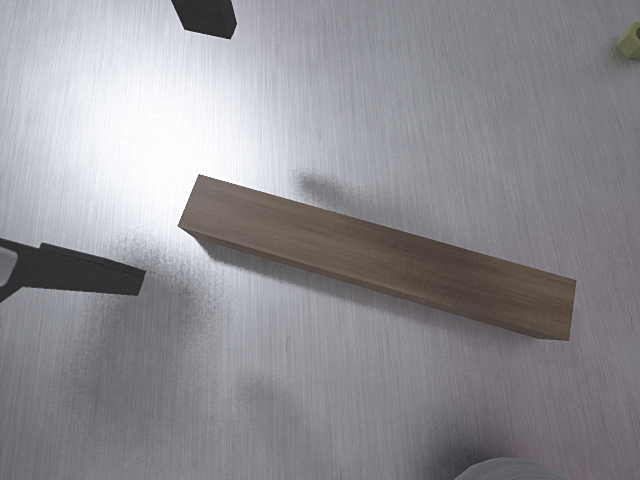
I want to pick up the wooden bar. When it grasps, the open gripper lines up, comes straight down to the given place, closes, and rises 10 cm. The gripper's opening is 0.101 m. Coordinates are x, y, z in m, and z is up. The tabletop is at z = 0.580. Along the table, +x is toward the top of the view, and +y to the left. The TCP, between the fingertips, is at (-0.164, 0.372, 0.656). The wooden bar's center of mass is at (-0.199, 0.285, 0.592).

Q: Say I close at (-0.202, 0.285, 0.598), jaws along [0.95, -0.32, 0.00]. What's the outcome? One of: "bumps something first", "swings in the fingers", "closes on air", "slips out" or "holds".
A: holds
